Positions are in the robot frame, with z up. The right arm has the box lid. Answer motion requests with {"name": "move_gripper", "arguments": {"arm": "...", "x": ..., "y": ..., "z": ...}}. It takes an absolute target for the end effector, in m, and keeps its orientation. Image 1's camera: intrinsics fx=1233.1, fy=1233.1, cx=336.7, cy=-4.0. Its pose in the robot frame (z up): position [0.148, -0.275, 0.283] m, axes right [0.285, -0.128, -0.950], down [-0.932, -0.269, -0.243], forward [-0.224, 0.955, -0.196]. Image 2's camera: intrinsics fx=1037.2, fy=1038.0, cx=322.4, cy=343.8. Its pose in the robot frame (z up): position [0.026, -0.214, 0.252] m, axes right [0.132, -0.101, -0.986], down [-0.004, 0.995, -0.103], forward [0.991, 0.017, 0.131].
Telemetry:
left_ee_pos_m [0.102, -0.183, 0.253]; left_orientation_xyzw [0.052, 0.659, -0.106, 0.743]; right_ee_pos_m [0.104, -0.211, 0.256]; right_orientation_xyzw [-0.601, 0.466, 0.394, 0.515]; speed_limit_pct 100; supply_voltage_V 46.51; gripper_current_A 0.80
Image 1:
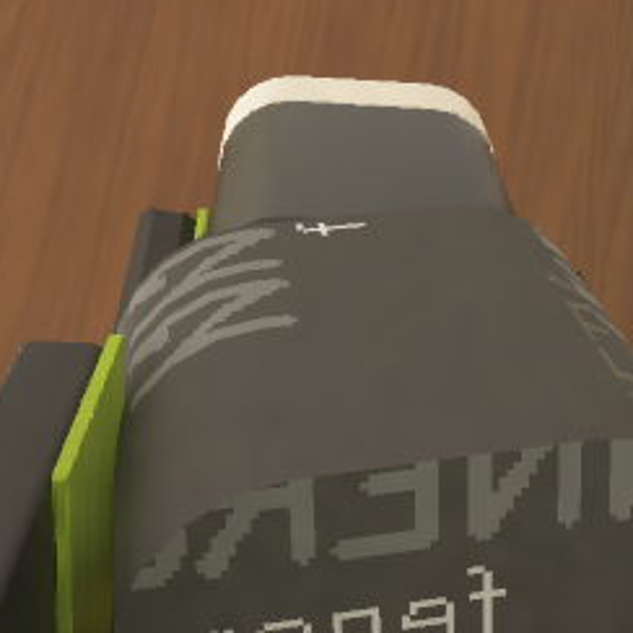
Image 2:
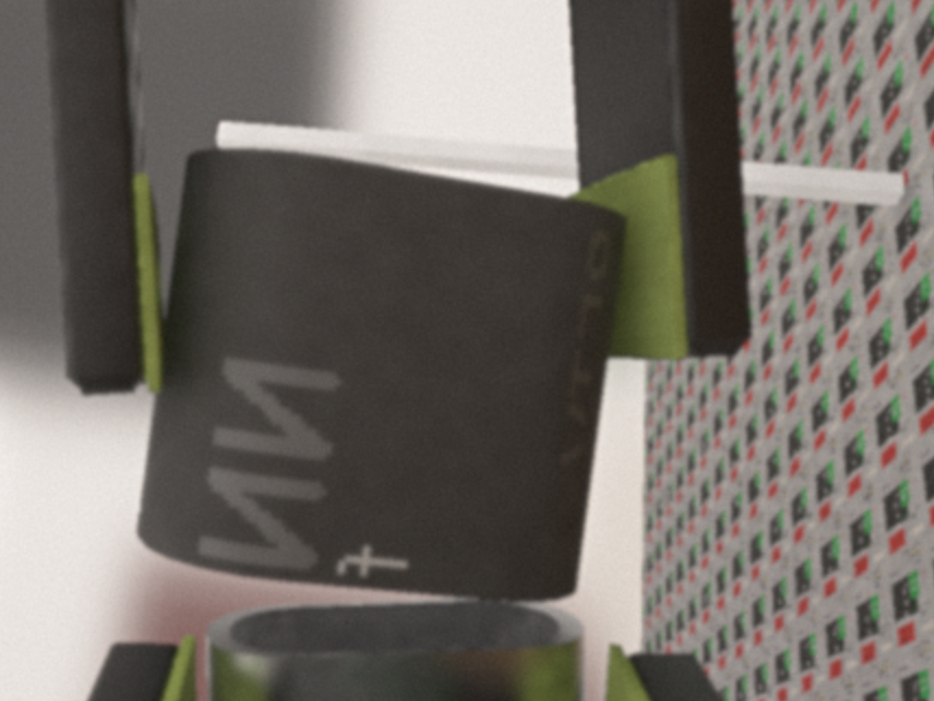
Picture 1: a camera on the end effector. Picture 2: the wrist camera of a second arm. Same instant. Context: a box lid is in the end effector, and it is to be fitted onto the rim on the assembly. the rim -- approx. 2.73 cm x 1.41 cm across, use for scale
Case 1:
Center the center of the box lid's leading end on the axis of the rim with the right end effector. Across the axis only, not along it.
{"name": "move_gripper", "arguments": {"arm": "right", "x": 0.101, "y": -0.211, "z": 0.253}}
